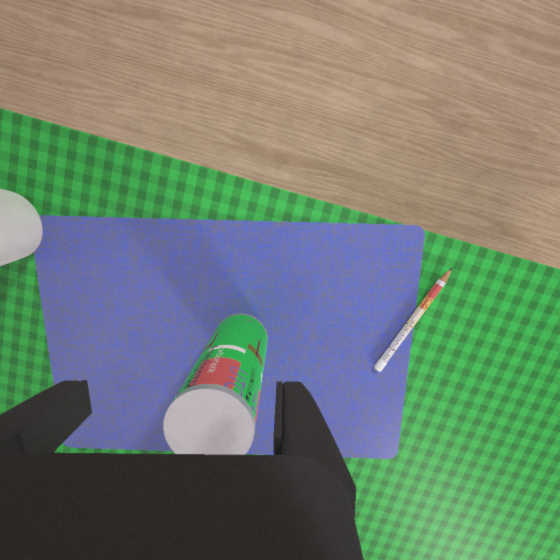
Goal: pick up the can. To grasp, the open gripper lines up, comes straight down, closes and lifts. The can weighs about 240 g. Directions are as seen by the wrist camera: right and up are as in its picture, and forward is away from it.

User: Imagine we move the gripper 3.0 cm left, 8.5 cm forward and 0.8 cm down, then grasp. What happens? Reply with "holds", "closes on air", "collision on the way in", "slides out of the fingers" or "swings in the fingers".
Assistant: collision on the way in

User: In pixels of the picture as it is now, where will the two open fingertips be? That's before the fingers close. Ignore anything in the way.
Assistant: [126, 358] and [231, 358]

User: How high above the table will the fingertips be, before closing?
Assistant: 10.5 cm
